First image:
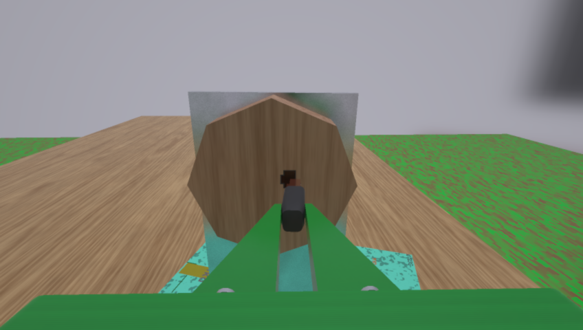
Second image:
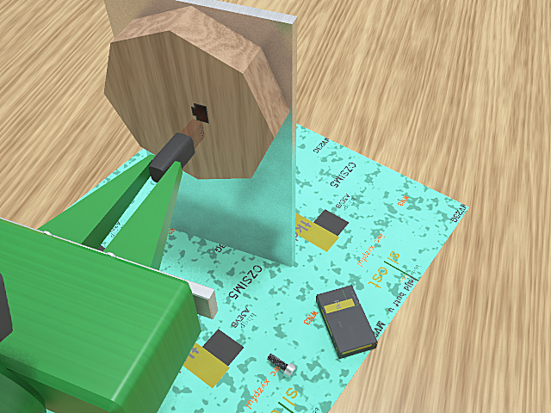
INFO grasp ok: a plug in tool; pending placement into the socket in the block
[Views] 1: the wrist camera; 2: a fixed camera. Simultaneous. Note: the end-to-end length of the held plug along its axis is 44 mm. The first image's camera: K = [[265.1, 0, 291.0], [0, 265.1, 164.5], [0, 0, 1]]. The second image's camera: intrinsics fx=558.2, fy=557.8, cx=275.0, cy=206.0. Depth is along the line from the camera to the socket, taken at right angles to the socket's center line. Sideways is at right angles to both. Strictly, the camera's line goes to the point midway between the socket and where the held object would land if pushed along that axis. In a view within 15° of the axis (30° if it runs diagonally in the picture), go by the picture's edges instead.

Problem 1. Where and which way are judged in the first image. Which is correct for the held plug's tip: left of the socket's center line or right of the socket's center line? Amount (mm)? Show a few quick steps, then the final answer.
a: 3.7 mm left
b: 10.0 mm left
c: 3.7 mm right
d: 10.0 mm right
Tip at (295, 187), socket at (289, 179)
Gap along the axis ≈ 11.0 mm
Pushed straight in, it lands at (295, 180)
Its miss has a component of 5.4 px right
Scale that way ≈ 1.46 px/mm
Offset = 5.4 / 1.46 = 3.7 mm
=> c
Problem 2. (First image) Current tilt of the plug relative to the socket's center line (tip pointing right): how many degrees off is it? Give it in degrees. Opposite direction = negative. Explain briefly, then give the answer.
Tip at (295, 187)
30 mm back along its center line: (293, 208)
If it were straight, that would be at (296, 210)
The difference has a component of 3.1 px left
At about 1.85 px/mm, that's 3.1 / 1.85 = 1.7 mm
Its rear end leans asin(1.7 / 30) = 3° that way, so its tip points right
=> 3
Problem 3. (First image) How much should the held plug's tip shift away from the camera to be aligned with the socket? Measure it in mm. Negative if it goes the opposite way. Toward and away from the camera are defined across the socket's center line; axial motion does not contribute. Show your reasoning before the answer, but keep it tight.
The first image: tip at (295, 187), socket at (289, 179)
The second image: tip at (198, 127), socket at (201, 113)
Let g be the gap along the axis, d the offset away from the first image's camera, and s the offset to the right in the first image
s ≈ 3.7 mm
In the first image it looks 5.2 mm out along the axis: 0.39 g + 0.92 d - 0.02 s = 5.2
In the second image it looks 7.7 mm out along the axis: 0.77 g + 0.53 d - 0.37 s = 7.7
Solving: g = 11.1 mm, d = 1.0 mm
=> -1.0
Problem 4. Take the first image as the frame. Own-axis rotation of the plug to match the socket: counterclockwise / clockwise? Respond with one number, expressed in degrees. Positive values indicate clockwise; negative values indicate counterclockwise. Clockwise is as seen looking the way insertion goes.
1
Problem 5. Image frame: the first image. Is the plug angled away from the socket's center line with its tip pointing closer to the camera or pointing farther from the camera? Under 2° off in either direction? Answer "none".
Farther
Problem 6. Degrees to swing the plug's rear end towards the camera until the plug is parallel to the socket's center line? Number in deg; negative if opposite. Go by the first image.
-3
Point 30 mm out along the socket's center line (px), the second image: (177, 146)
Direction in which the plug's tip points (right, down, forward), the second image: [0.42, -0.67, 0.60]
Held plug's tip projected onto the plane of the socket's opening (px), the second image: (207, 116)
